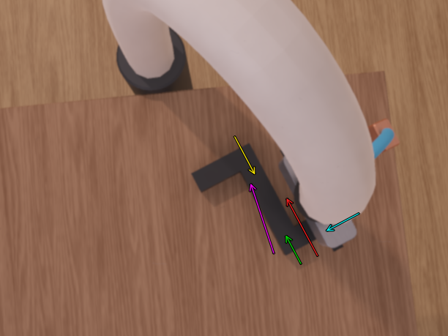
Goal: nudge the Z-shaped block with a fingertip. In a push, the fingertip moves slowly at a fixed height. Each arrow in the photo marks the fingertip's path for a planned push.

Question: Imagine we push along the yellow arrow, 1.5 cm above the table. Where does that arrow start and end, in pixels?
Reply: From [234, 136] to [254, 173]

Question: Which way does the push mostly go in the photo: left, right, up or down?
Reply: down

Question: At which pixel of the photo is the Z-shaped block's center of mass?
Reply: [266, 199]

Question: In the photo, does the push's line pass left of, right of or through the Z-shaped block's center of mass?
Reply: Through it

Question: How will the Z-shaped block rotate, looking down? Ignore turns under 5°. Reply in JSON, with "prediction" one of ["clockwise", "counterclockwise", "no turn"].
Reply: {"prediction": "no turn"}
